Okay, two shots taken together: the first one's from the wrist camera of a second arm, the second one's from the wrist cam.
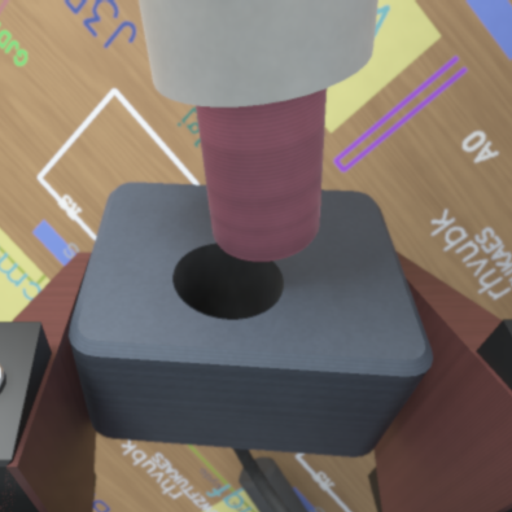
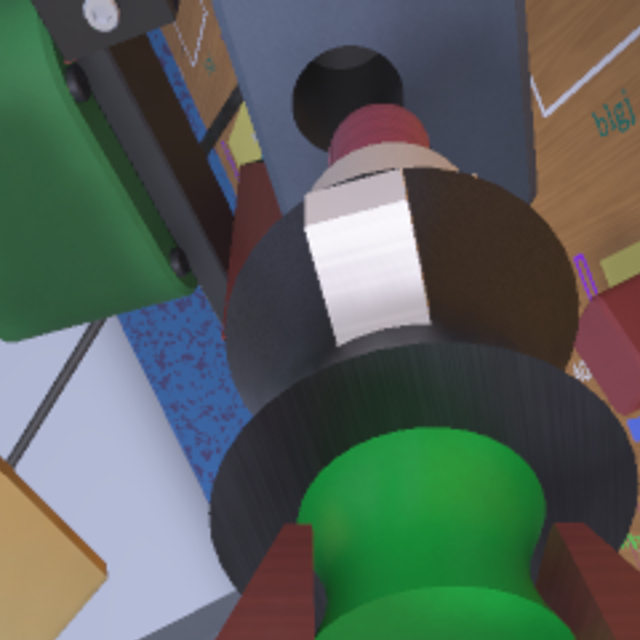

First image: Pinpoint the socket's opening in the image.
[227, 278]
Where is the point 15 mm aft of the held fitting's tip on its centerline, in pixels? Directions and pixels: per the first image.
[260, 128]
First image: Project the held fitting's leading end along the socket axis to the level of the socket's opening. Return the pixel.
[258, 264]
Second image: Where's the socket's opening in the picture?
[347, 103]
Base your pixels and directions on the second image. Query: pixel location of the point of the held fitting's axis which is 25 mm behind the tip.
[388, 242]
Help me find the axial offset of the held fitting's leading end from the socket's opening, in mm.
6.8
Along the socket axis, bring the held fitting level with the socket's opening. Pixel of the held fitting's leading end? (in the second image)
[376, 126]
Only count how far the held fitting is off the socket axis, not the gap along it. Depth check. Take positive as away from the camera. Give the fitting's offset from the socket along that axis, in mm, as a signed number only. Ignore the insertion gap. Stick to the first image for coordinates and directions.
+3.9
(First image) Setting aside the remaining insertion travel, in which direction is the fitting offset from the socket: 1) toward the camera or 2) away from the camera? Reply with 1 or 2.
2
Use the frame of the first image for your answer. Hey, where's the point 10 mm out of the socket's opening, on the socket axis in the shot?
[234, 224]
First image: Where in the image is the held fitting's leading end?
[264, 229]
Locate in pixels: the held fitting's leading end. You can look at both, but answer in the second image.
[378, 154]
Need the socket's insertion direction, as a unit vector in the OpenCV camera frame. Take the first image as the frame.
[0.01, 0.67, 0.74]
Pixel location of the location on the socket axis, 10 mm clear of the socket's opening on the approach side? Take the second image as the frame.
[350, 145]
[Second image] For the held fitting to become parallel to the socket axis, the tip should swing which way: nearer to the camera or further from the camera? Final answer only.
nearer
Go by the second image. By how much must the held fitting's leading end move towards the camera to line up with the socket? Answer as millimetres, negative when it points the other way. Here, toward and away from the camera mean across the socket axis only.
4.2
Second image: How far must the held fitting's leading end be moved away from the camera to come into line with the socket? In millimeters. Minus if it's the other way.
-4.2
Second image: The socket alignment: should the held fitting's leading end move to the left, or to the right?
left
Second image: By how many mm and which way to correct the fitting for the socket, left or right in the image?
4.0 mm left
